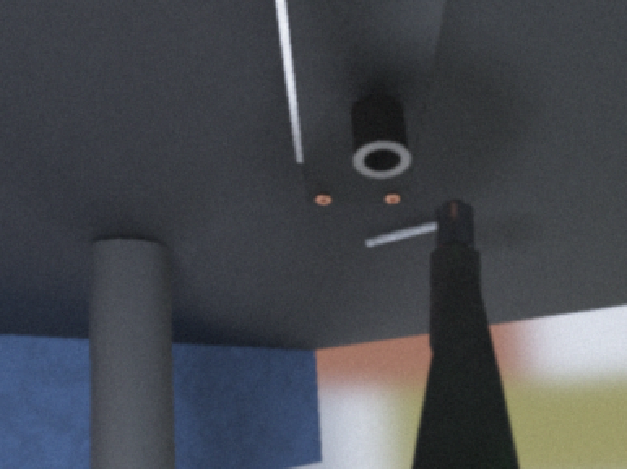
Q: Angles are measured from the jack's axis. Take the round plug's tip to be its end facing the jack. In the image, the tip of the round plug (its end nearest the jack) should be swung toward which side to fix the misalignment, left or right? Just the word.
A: left
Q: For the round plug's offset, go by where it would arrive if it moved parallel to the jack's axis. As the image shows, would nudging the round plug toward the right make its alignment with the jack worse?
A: Yes
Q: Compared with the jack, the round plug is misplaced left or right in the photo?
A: Right
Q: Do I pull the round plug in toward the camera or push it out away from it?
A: Push it out away from the camera, 2 mm.
